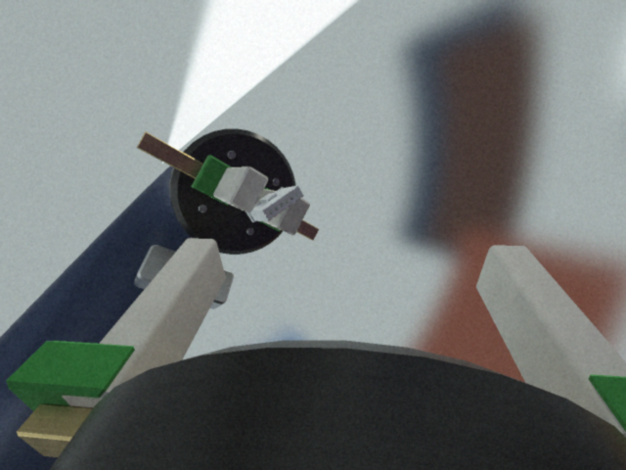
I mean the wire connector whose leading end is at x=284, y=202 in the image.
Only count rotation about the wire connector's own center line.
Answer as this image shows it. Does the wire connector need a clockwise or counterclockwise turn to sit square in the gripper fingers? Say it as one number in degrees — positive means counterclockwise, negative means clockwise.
30.4
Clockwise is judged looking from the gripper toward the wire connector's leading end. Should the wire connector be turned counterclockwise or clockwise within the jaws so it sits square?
Clockwise
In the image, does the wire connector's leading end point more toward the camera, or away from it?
Toward
